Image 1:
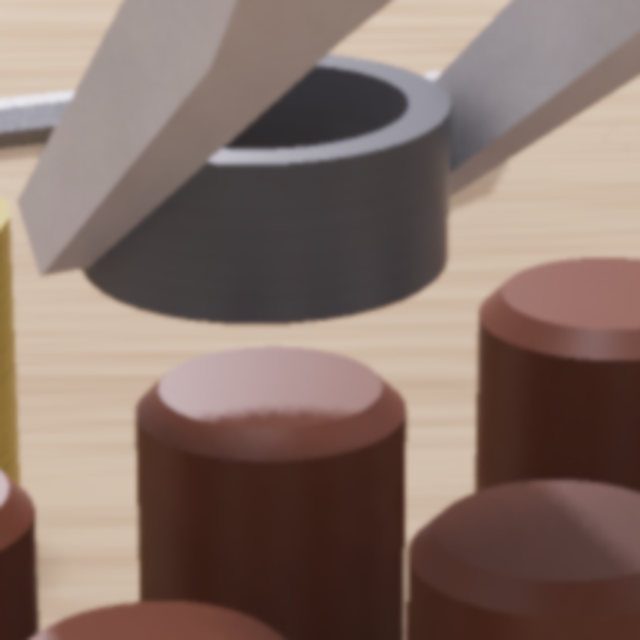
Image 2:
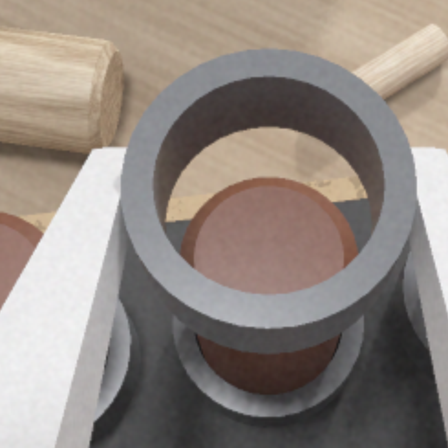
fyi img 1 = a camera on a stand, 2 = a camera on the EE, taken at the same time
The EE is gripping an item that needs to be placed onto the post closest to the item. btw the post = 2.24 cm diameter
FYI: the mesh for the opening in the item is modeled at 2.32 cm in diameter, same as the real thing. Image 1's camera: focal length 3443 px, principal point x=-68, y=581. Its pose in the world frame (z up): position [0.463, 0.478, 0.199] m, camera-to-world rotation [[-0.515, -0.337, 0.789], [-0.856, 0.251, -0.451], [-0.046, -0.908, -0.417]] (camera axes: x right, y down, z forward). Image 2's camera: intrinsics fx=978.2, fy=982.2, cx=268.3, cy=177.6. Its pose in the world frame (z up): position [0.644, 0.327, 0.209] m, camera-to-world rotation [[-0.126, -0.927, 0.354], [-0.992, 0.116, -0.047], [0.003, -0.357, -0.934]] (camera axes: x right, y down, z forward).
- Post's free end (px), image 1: x=270, y=386
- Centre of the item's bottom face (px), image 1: x=263, y=261
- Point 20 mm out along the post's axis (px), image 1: x=268, y=152
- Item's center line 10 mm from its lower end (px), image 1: x=262, y=143
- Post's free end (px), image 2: x=268, y=256
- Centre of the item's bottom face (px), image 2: x=268, y=222
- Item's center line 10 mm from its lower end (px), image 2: x=268, y=191
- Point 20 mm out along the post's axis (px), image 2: x=269, y=201
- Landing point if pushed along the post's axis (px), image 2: x=268, y=249
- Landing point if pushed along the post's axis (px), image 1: x=264, y=382
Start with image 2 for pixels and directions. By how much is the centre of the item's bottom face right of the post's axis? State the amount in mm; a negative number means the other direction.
-0.1
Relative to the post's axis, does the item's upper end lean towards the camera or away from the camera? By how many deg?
0°
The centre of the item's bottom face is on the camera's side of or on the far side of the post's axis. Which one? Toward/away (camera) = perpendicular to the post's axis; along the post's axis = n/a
Far side
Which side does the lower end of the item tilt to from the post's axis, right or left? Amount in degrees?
0°
